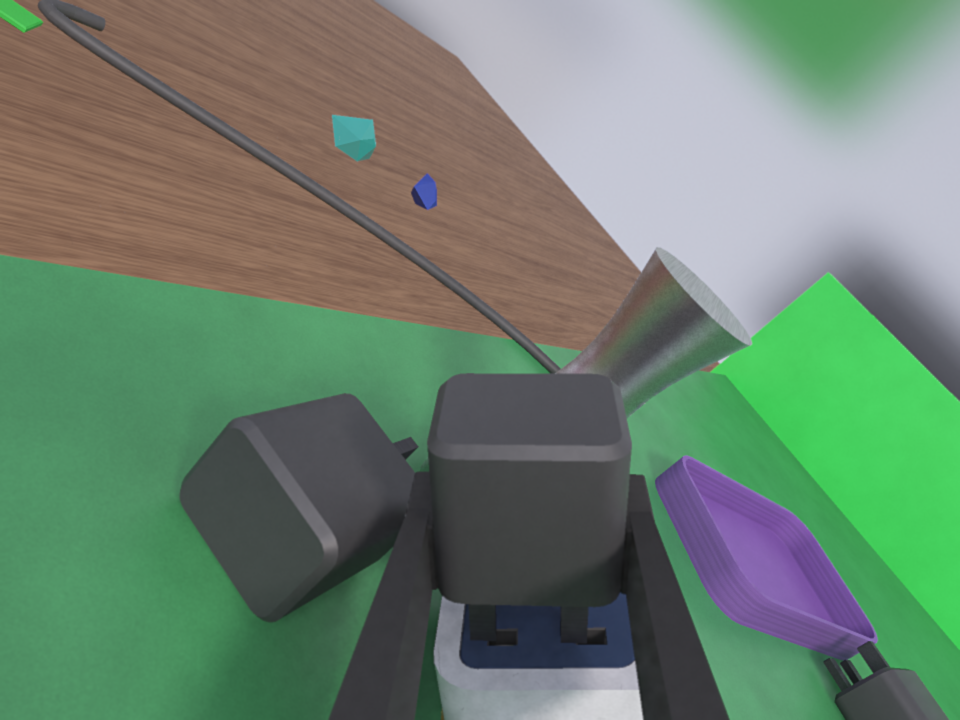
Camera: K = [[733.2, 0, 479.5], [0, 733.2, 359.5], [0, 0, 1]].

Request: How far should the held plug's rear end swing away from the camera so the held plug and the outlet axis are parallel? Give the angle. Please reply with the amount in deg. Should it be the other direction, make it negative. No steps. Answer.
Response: 0

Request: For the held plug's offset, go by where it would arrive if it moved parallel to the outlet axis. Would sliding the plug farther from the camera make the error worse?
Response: No

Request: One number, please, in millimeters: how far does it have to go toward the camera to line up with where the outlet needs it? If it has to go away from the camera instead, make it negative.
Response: -1.7 mm

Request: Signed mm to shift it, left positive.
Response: -4.6 mm

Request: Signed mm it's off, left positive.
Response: 4.6 mm

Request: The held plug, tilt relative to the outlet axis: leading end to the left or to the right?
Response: Left

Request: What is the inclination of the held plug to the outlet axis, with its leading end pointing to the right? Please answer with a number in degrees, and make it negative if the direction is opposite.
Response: -4
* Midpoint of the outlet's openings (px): [546, 607]
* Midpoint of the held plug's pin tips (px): [528, 607]
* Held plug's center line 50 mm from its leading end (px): [528, 446]
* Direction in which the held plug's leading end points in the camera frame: [0.03, 0.88, 0.47]
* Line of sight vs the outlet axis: 43°
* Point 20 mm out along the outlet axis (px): [542, 549]
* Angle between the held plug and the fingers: 90°
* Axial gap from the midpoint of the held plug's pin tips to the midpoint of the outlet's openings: 2.3 mm
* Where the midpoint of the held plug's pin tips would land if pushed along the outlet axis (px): [528, 613]
